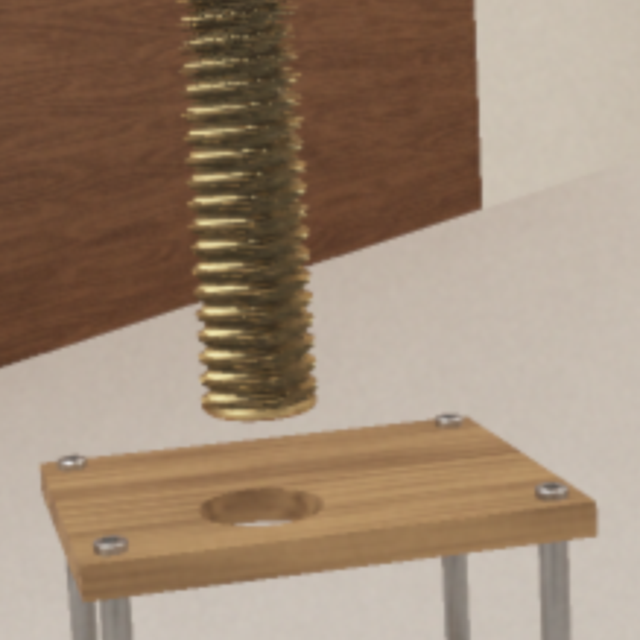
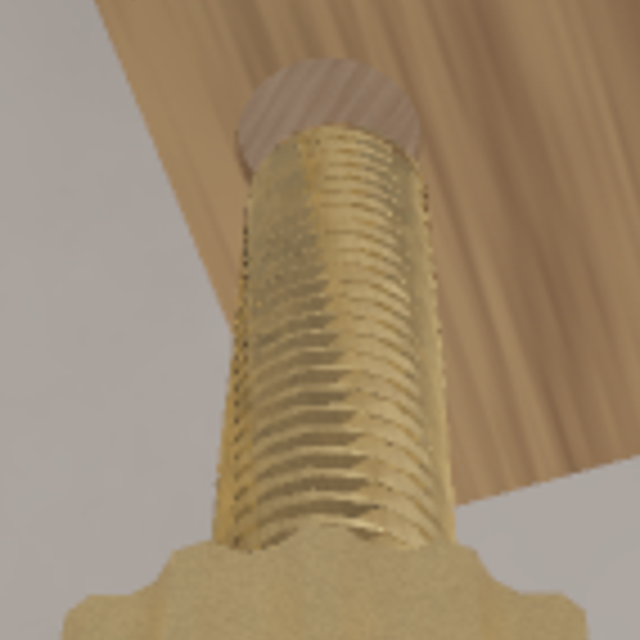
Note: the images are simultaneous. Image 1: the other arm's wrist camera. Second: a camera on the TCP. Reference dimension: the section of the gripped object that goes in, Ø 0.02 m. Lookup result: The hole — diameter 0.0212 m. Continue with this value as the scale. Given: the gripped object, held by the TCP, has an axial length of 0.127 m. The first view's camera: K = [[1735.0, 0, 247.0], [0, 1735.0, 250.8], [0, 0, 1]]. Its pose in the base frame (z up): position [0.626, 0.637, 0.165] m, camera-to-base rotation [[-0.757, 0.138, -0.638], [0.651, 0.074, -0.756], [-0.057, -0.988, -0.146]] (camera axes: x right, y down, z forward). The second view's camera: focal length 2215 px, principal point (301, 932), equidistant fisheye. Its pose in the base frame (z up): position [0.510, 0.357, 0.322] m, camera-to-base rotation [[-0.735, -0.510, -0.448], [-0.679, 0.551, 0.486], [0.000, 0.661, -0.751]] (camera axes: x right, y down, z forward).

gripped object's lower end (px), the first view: (260, 407)
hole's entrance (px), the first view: (261, 506)
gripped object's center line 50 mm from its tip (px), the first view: (241, 105)
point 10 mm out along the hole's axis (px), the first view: (257, 448)
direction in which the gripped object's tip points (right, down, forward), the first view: [0.06, 0.98, 0.16]
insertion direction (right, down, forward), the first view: [0.06, 0.99, 0.15]
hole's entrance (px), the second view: (328, 143)
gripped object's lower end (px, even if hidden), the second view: (337, 203)
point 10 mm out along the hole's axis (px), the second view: (329, 175)
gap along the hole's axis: 16.8 mm
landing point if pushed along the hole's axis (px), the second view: (335, 148)
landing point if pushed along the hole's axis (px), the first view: (265, 505)
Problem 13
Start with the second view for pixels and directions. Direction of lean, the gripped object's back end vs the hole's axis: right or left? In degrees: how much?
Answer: left, 1.1°
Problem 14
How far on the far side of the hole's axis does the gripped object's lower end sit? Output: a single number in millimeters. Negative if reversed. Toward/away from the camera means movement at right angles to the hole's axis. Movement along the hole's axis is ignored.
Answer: 0.7
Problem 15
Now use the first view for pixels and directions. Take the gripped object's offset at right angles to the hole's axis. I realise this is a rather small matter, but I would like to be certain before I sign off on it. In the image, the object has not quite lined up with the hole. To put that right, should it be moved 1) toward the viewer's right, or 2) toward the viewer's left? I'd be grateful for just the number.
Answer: 2
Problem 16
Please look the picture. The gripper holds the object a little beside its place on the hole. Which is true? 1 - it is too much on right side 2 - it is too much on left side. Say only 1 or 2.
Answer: 1
